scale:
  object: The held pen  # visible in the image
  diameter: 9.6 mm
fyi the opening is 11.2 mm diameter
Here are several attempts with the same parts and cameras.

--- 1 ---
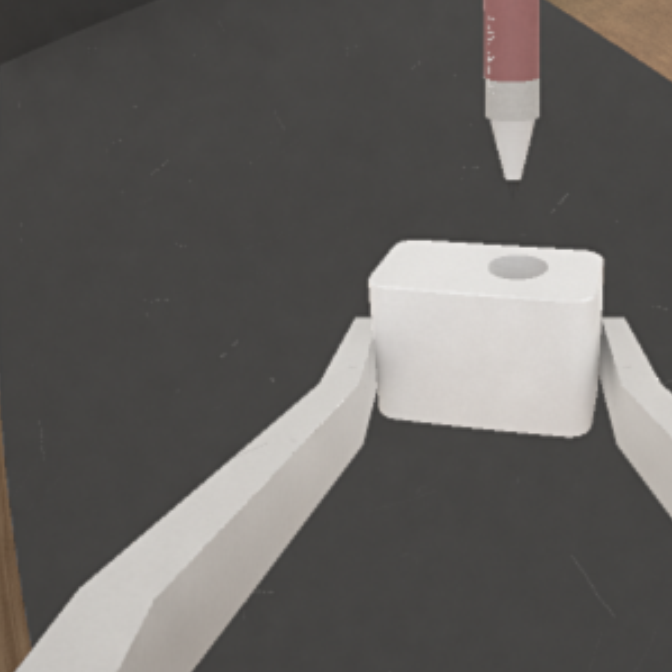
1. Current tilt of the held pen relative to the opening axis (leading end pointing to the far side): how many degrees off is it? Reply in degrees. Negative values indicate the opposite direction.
0
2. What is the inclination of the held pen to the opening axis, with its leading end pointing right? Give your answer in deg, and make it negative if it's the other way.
0
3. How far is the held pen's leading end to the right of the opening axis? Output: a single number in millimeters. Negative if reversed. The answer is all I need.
-1
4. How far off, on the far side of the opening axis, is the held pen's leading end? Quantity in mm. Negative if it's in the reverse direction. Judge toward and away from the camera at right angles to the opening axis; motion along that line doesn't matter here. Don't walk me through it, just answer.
5
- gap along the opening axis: 12 mm

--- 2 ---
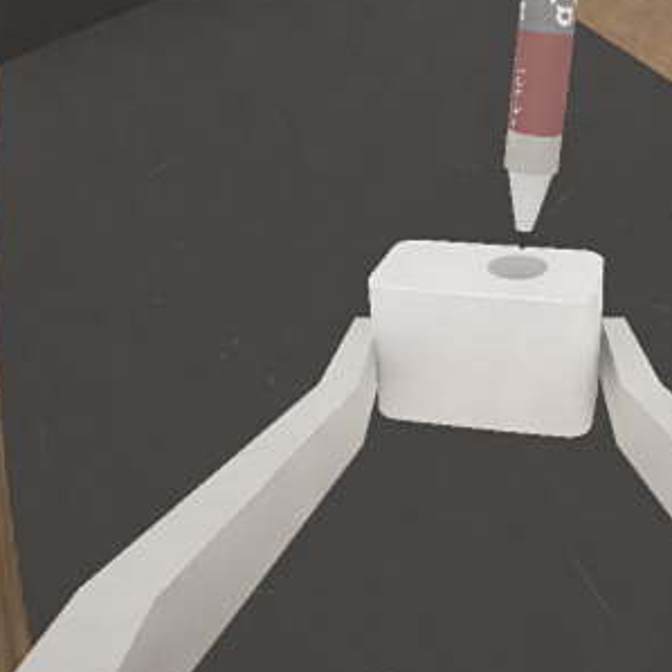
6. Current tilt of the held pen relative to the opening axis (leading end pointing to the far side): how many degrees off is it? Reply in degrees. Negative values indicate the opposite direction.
-2
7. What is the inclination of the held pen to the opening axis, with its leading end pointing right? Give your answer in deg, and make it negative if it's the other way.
-6
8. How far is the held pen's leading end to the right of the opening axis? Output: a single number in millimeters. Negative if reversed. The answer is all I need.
1
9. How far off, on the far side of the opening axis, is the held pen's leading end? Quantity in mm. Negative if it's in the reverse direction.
3
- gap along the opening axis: 2 mm

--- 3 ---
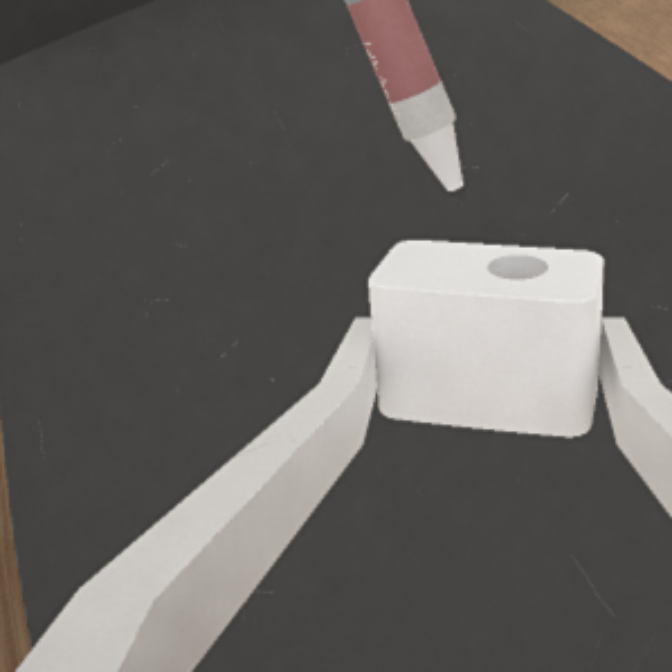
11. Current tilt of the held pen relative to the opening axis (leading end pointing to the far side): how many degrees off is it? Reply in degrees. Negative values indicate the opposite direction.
0
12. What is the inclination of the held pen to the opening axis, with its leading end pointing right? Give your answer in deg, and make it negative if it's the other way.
21
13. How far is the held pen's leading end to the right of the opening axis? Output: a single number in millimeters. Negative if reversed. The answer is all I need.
-10
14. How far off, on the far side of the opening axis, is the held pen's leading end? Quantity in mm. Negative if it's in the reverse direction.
-1
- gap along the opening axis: 12 mm

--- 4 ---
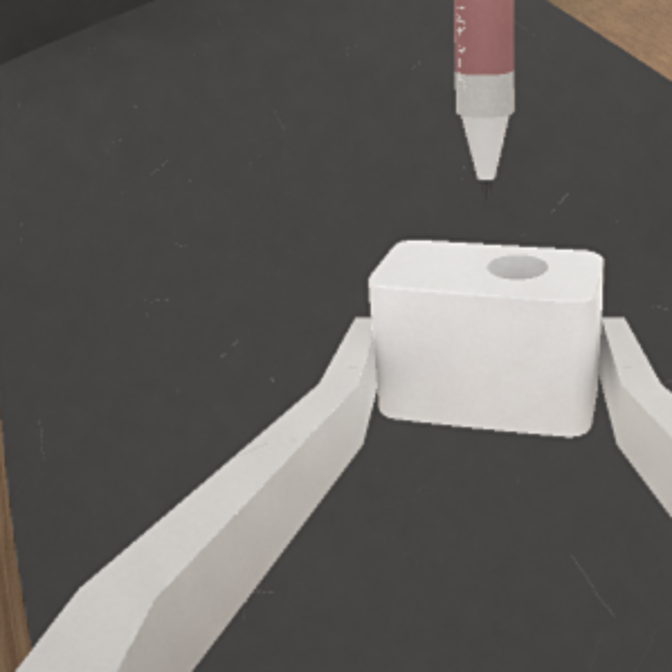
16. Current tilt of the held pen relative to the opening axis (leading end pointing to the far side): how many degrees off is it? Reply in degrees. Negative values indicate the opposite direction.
0
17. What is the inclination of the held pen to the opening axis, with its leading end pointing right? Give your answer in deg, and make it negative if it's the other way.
0
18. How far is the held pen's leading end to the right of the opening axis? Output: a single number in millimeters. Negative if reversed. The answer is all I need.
-5
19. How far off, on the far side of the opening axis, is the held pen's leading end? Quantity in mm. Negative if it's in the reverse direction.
-4
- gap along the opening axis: 15 mm

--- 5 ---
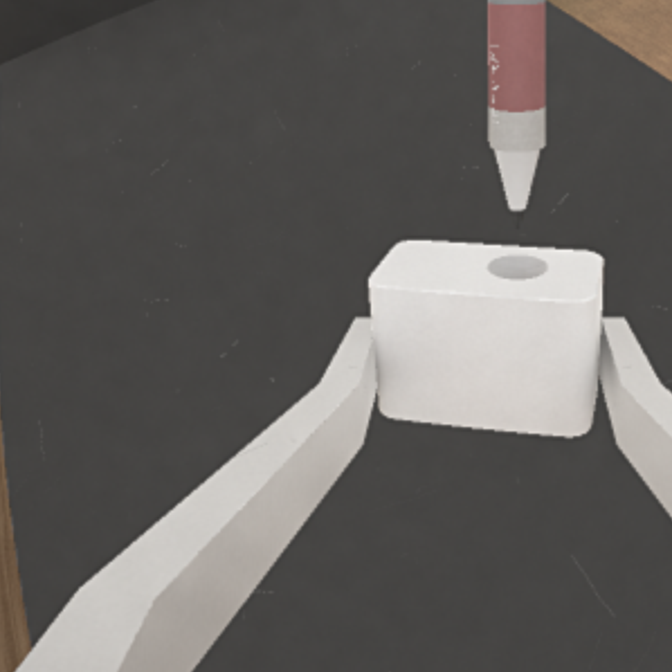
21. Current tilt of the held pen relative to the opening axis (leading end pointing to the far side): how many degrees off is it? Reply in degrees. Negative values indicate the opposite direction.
0
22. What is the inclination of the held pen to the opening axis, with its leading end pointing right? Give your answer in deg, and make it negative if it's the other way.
0
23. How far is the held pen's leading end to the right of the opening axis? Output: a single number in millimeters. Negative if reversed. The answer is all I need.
0
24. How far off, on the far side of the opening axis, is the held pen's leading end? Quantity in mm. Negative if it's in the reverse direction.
0
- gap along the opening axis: 8 mm

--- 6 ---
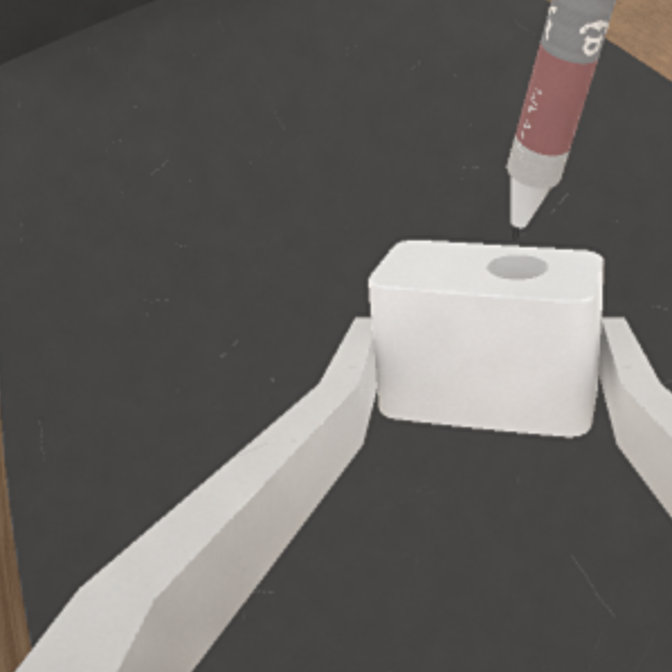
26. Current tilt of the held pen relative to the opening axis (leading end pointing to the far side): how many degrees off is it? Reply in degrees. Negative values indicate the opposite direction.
17
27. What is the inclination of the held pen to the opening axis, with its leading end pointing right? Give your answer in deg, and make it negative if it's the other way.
-13
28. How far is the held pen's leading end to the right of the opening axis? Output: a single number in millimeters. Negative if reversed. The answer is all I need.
-1
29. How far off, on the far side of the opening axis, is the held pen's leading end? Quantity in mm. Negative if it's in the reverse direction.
5
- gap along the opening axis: 4 mm

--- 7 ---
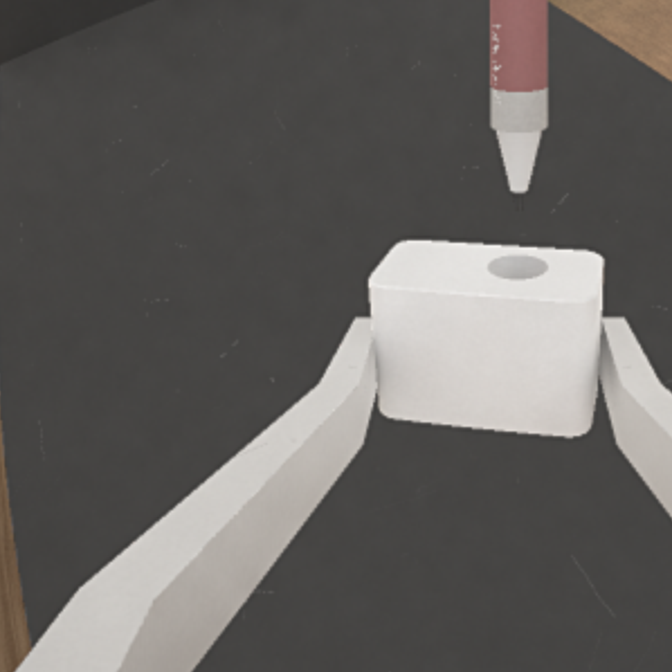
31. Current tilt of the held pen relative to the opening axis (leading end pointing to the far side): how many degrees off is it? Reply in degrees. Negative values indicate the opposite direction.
0
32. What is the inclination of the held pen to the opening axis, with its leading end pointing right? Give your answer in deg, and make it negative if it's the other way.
0
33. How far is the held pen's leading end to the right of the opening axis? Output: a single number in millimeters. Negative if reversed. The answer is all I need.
0
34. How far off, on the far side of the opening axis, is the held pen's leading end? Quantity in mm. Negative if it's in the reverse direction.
0
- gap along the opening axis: 11 mm

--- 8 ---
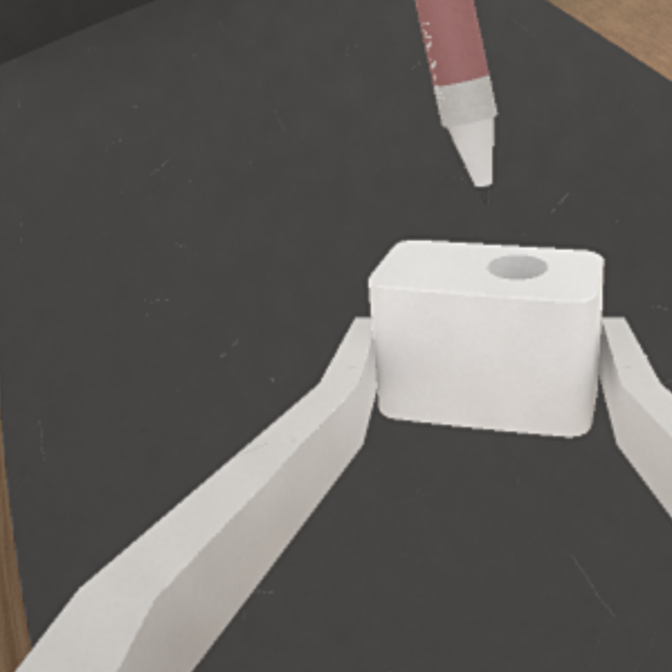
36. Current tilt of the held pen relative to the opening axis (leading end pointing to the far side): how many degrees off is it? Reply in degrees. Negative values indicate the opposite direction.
-6
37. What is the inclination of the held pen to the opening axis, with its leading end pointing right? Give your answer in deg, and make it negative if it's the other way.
11
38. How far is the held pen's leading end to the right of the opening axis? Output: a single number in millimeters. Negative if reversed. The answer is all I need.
-5
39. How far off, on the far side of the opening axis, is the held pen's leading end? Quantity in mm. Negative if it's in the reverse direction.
-2
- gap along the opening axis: 13 mm
